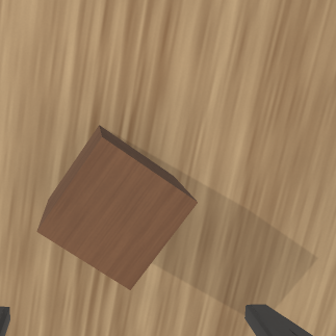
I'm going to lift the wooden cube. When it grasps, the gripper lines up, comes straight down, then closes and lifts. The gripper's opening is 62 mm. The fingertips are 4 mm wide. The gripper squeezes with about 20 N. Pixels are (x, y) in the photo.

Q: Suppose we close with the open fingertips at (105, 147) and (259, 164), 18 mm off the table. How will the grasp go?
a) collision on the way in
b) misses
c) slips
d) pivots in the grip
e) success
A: a
